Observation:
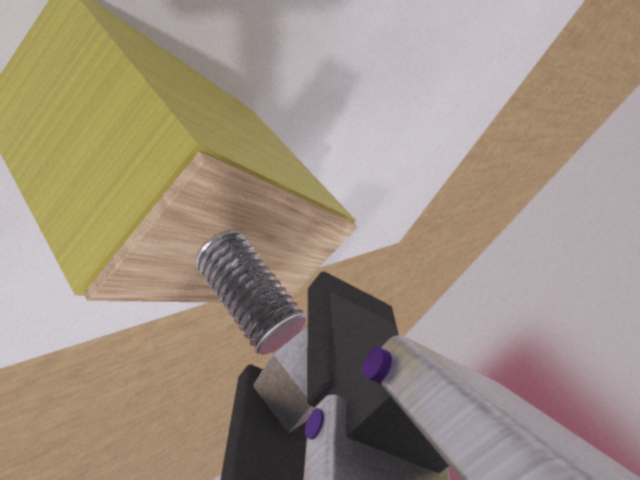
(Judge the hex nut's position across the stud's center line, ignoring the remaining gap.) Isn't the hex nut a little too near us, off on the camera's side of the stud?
Yes

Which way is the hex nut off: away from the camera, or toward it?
toward

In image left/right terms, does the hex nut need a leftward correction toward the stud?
Yes

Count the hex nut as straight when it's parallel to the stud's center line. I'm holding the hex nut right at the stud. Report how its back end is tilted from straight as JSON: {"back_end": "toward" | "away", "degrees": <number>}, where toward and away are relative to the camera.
{"back_end": "away", "degrees": 3}

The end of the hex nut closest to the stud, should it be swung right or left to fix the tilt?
It should be swung right.
